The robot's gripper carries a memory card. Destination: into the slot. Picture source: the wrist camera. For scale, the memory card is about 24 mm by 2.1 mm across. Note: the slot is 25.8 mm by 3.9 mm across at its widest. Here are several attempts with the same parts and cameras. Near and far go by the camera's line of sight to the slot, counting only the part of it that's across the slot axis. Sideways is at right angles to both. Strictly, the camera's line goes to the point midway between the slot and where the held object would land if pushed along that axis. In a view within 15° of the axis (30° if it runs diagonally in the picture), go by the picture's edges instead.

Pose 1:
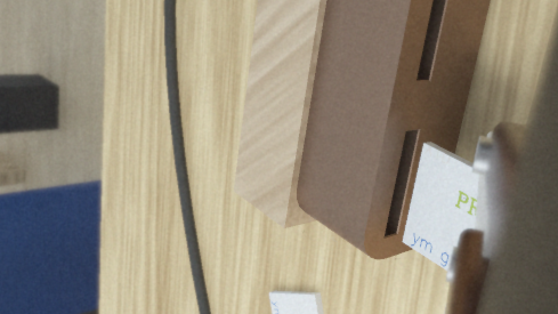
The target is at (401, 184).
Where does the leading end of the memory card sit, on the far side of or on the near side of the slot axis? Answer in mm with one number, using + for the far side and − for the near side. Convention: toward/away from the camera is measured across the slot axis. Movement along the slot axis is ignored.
0.0

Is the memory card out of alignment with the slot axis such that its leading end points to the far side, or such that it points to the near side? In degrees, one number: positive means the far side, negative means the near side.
0

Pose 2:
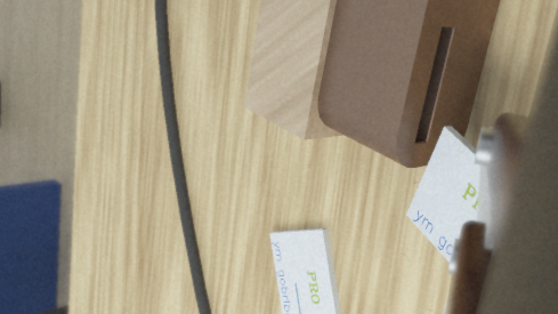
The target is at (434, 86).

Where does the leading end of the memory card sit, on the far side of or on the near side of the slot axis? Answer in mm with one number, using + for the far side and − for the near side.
7.2

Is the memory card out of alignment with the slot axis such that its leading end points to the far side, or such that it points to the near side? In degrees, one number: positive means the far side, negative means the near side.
4

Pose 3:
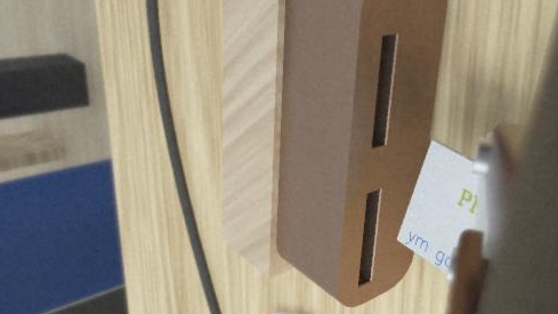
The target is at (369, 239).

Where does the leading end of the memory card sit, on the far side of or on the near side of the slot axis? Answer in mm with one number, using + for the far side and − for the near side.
-10.3

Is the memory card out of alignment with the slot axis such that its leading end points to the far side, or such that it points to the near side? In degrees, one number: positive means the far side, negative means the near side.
0

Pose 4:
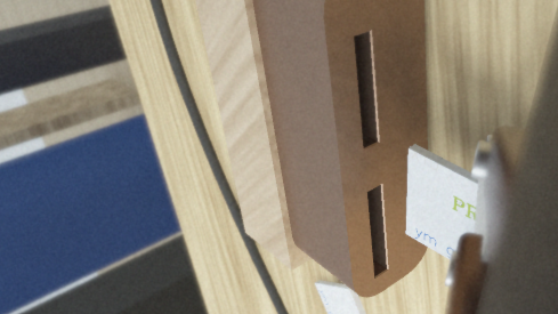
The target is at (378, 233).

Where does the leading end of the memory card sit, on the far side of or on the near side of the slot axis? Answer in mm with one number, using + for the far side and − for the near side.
-11.9

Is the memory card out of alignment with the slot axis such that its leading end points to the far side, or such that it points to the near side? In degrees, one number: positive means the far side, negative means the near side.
-9
